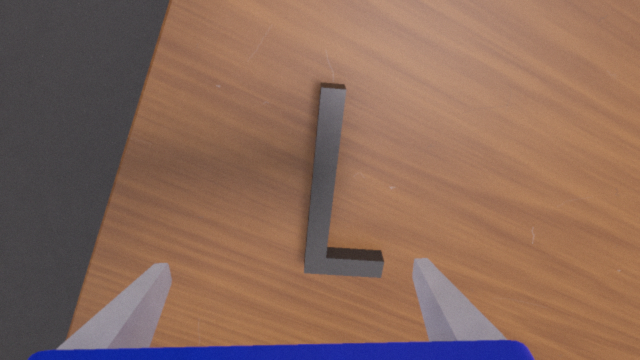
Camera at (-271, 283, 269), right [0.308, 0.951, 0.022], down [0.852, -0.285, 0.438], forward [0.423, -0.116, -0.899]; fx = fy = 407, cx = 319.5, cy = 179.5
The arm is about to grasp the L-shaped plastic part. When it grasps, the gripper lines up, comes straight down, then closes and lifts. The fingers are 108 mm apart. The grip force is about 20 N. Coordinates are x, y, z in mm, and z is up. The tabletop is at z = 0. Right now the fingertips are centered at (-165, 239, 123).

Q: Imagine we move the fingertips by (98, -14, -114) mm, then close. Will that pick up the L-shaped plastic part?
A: No.
